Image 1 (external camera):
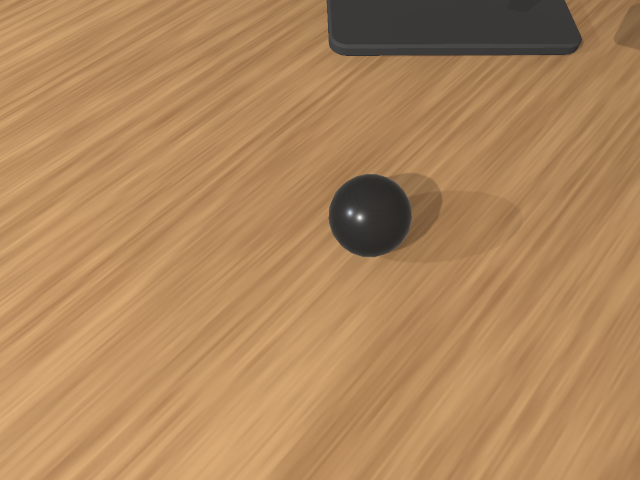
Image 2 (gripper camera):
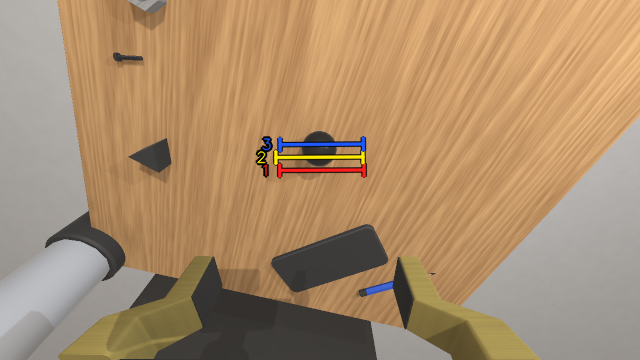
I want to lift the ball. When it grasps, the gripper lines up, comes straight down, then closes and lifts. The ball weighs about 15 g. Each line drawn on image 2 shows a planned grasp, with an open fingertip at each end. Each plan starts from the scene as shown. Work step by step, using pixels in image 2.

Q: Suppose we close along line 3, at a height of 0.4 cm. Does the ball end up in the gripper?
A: Open fingertips: [280, 144] and [363, 144]
Way in: clear.
The fingers overlap it by 3.2 cm from their tips.
Width at the pads: 3.6 cm
Once gripped, the pads press on it head-on.
Weight: about 15 g
Center of mass: [319, 148], 0.0 cm horizontally from the middle of where it's gripped
The pads can hold that.
Answer: Yes

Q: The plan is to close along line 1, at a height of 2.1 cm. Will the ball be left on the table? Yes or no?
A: Open fingertips: [279, 170] and [364, 169]
Way in: clear.
The fingers overlap it by 1.0 cm from their tips.
They only catch its edge, so the first finger pushes it aside.
Answer: Yes
